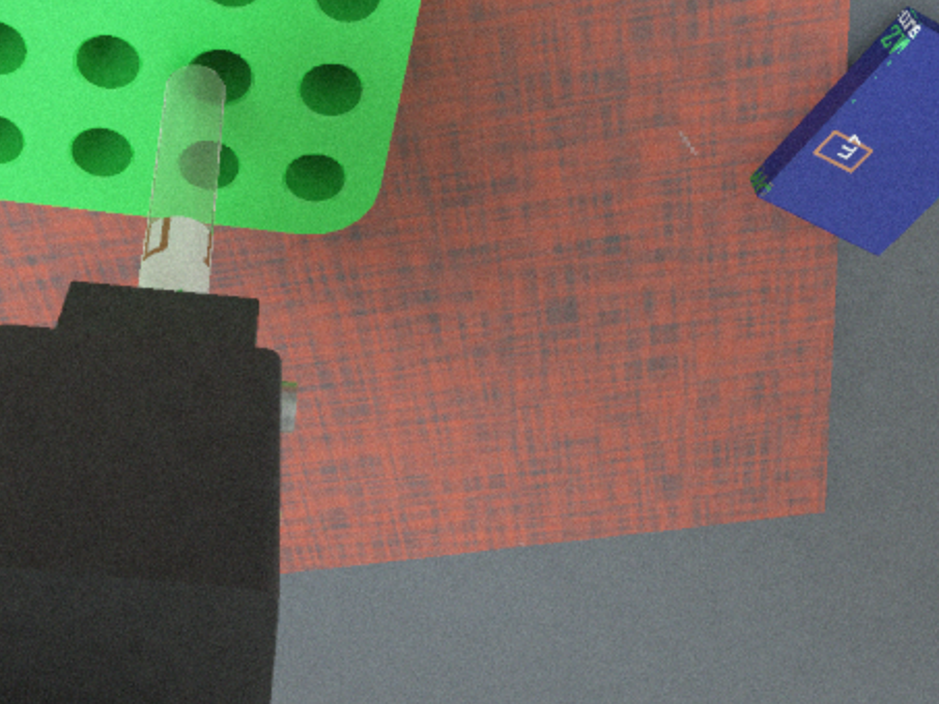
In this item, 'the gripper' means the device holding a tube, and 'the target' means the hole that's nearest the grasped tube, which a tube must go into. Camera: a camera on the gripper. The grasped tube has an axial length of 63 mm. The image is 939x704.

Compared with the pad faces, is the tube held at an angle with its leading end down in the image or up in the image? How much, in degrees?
15° up
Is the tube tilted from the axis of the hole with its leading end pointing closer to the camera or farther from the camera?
closer
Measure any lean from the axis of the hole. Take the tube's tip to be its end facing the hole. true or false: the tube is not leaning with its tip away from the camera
true
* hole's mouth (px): (220, 78)
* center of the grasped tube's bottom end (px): (196, 85)
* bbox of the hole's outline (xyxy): [188, 51, 251, 104]
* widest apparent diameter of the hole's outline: 63 px
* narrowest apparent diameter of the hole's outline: 52 px
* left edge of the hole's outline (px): (188, 74)
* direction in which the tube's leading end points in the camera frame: [0.00, -0.67, 0.74]
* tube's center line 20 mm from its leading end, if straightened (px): (184, 165)
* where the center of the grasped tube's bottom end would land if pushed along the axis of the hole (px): (197, 76)
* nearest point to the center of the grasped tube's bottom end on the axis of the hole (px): (219, 86)
